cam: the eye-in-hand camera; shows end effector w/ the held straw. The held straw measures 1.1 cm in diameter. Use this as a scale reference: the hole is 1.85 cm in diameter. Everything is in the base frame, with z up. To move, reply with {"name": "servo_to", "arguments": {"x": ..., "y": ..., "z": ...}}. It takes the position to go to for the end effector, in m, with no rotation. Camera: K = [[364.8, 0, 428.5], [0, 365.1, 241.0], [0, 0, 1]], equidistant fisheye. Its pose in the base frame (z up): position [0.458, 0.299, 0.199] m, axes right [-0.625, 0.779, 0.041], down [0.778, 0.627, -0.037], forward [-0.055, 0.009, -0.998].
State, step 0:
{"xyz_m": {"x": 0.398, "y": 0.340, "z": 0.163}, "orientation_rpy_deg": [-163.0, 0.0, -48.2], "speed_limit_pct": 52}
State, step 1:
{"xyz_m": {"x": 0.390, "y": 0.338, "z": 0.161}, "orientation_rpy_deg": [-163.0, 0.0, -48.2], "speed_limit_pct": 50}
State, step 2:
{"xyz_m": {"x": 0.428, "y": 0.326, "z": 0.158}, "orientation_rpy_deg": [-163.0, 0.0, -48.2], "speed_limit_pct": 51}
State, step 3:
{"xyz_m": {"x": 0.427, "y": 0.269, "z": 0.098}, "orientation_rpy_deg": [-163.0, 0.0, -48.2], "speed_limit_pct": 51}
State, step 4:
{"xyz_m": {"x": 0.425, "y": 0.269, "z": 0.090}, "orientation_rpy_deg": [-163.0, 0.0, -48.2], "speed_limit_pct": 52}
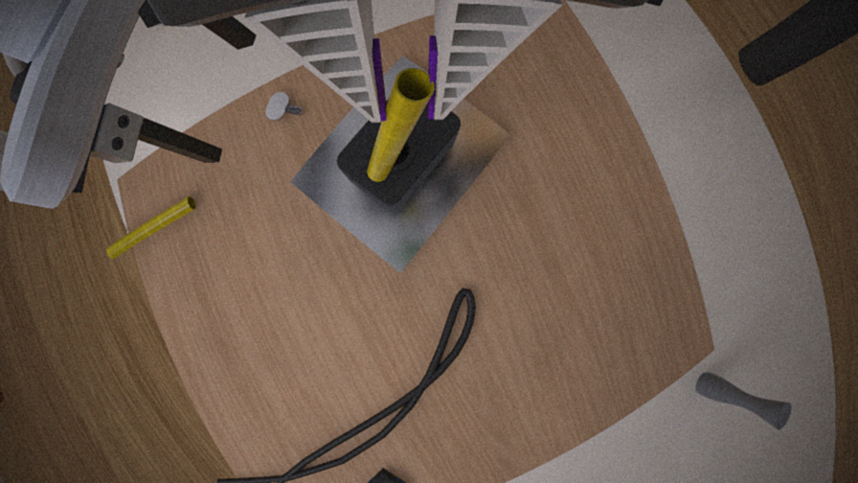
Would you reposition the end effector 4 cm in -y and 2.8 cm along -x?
{"name": "servo_to", "arguments": {"x": 0.397, "y": 0.229, "z": 0.090}}
